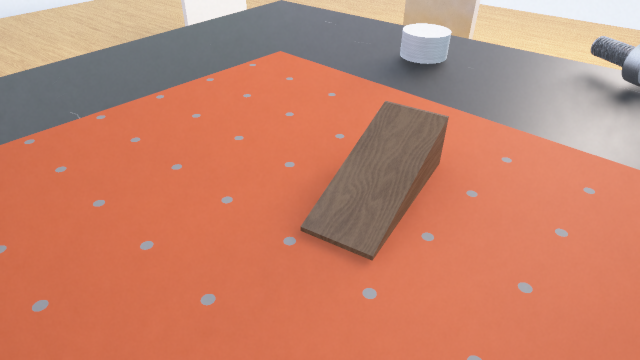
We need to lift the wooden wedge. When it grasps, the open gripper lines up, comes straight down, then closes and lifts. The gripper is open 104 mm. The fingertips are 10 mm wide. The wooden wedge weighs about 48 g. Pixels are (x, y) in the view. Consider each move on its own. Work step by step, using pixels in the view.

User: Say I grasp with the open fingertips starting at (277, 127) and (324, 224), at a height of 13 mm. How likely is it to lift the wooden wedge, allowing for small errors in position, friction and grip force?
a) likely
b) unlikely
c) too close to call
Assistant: Way in: clear.
Between the pads: nothing. They close 5 mm short of it.
Answer: b

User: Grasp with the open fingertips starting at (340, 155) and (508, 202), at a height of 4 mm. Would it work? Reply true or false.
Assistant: Way in: clear.
The fingers overlap it by 24 mm from their tips.
Width at the pads: 42 mm
Once gripped, the pads press on it about 5° from head-on.
Weight: about 48 g
Center of mass: (389, 165), 8 mm horizontally from the middle of where it's gripped
The pads can hold that.
Answer: true

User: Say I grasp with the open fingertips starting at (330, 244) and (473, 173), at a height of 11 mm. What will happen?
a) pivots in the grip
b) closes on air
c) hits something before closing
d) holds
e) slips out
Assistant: Way in: clear.
The fingers overlap it by 4 mm from their tips.
They meet a corner or a slope.
That's too steep for friction to hold.
Answer: e

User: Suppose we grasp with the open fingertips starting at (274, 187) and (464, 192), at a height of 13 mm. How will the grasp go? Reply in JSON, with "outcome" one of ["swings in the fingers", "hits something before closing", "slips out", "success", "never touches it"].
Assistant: Way in: clear.
The fingers overlap it by 7 mm from their tips.
They meet a corner or a slope.
That's too steep for friction to hold.
Answer: {"outcome": "slips out"}

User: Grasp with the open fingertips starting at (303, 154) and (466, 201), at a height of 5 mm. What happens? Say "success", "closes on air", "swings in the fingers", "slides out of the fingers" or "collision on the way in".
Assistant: Way in: clear.
The fingers overlap it by 18 mm from their tips.
Width at the pads: 41 mm
Once gripped, the pads press on it head-on.
Weight: about 48 g
Center of mass: (389, 165), 4 mm horizontally from the middle of where it's gripped
The pads can hold that.
Answer: success

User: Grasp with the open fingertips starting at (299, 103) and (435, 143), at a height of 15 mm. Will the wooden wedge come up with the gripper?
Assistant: Way in: a finger hits the wooden wedge at (448, 116).
Answer: No.

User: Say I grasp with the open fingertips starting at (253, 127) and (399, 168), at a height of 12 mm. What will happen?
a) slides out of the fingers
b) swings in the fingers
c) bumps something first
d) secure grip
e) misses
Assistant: Way in: a finger hits the wooden wedge at (411, 147).
Answer: c

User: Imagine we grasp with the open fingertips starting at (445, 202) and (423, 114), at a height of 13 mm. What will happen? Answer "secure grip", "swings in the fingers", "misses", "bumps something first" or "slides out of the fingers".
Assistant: Way in: clear.
The fingers overlap it by 22 mm from their tips.
They meet a corner or a slope.
That's too steep for friction to hold.
Answer: slides out of the fingers
